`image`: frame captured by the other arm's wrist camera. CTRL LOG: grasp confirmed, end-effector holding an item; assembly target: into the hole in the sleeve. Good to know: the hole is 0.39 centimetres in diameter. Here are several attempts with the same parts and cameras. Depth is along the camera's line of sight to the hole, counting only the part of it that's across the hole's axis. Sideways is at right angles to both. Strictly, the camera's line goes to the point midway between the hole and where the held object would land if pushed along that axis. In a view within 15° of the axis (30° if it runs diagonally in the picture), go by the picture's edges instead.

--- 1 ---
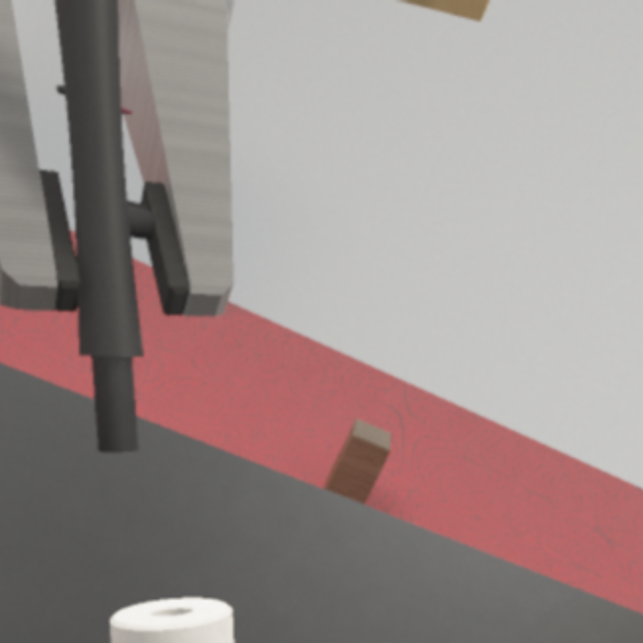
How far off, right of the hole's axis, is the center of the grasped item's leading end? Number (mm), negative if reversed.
-3.9
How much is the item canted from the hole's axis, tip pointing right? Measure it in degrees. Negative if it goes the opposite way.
1

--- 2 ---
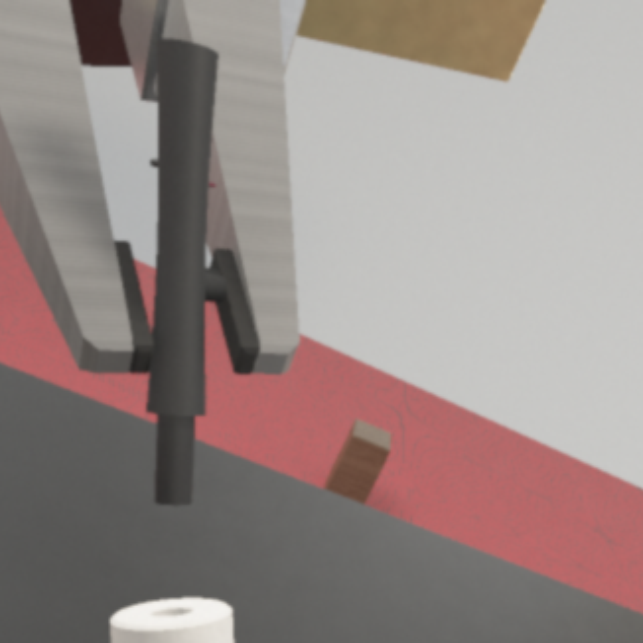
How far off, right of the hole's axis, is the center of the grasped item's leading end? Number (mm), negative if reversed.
0.7
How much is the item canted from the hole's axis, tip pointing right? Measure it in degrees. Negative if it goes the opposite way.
-4
